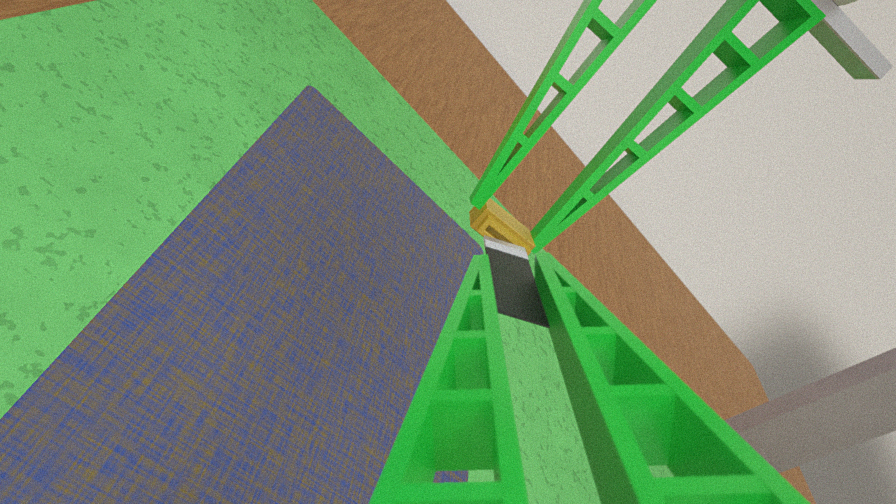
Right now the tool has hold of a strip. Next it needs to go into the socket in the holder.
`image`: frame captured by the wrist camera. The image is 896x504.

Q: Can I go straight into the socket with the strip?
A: No. Turn the strip 20.9° clockwise, as seen from its rear end. Then guide it straight in.
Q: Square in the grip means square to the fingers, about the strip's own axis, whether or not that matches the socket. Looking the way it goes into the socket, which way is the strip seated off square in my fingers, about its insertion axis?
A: Clockwise
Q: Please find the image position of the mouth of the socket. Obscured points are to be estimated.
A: (504, 241)
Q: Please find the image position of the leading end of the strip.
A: (504, 243)
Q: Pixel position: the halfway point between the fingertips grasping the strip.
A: (511, 268)
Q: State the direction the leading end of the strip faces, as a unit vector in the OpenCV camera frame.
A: [0.01, -0.35, 0.94]
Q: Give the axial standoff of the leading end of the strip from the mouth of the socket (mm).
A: 2.0 mm
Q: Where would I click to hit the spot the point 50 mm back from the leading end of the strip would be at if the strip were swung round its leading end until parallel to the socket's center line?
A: (520, 311)
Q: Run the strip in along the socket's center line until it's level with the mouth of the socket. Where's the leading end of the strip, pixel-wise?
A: (503, 241)
